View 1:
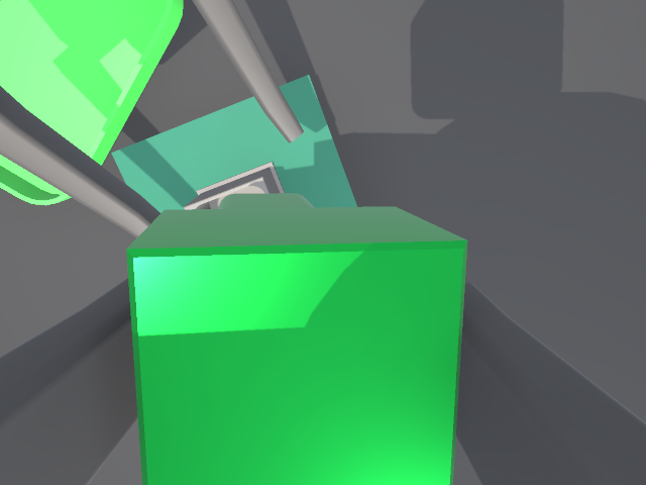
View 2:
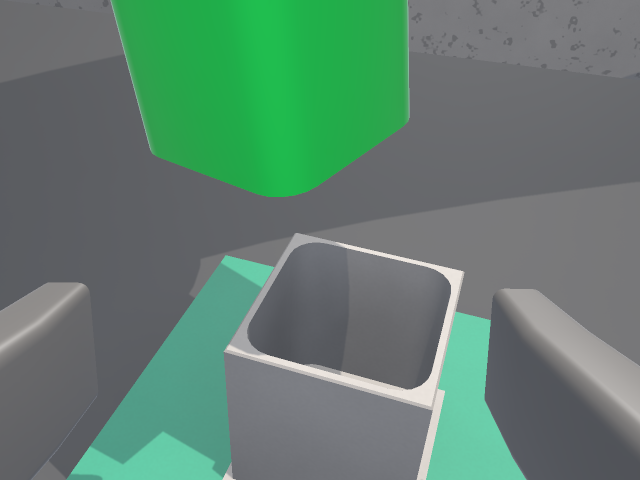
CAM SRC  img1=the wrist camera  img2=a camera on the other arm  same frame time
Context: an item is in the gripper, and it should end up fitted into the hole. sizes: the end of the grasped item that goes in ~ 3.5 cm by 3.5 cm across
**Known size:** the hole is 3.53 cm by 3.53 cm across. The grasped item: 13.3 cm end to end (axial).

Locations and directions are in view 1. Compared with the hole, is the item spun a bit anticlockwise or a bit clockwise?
clockwise
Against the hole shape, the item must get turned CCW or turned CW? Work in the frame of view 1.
CCW
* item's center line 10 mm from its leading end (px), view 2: (272, 73)
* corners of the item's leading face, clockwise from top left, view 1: (217, 193), (309, 192), (309, 279), (220, 283)
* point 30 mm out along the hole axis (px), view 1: (229, 248)
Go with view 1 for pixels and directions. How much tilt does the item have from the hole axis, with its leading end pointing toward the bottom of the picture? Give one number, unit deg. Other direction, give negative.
3
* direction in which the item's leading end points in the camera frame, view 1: [-0.15, -0.20, 0.97]
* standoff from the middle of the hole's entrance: 36.0 mm
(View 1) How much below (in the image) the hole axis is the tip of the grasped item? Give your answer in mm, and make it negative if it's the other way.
-5.5
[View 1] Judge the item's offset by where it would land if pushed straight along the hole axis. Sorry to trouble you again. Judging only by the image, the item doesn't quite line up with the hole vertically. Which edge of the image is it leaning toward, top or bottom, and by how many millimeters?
Top, 5.5 mm
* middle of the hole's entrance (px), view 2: (353, 307)
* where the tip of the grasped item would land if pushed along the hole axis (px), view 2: (279, 288)
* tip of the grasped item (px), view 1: (264, 238)
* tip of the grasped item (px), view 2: (280, 130)
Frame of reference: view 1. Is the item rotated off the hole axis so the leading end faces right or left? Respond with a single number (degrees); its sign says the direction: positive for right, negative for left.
-8
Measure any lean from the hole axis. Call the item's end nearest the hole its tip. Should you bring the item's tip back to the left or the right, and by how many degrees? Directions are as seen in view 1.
The right, 8°
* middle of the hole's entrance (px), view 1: (239, 231)
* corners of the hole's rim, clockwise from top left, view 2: (299, 237), (455, 273), (425, 398), (235, 346)
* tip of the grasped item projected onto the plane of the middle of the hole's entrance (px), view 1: (271, 219)
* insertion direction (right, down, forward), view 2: [-0.04, 0.79, 0.61]
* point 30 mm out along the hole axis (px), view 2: (366, 179)
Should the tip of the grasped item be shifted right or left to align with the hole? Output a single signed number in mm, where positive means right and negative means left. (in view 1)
-14.8
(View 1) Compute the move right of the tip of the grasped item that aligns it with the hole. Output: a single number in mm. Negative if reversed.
-14.8
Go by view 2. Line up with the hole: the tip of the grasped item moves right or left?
right
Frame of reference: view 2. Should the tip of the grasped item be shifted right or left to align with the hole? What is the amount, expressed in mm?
right, 15.2 mm
